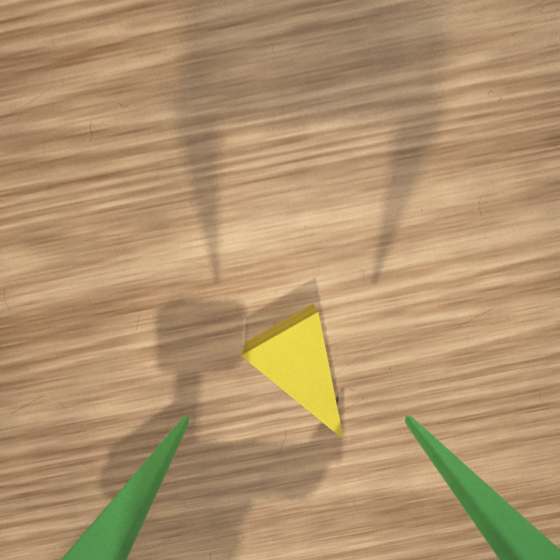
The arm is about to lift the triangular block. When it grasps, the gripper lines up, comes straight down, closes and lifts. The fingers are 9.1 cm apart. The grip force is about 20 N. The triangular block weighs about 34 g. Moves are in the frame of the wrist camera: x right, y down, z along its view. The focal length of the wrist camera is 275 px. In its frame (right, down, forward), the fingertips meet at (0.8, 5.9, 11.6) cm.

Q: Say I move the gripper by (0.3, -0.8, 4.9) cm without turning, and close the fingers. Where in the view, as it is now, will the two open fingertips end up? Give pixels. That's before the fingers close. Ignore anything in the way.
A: (221, 364) and (372, 364)

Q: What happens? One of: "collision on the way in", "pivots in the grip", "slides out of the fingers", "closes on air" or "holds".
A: holds

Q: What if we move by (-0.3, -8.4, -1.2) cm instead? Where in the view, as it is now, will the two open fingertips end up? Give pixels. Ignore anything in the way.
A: (170, 210) and (412, 213)

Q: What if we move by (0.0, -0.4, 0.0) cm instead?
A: (188, 409) and (405, 409)
